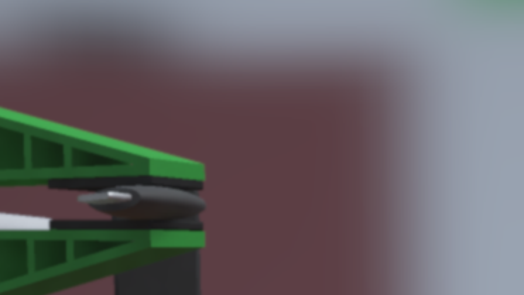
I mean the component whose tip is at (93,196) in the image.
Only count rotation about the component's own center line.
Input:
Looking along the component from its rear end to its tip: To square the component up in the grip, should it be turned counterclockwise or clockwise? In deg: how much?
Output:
counterclockwise, 6 deg

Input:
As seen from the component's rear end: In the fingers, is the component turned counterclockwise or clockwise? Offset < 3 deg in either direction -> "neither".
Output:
clockwise
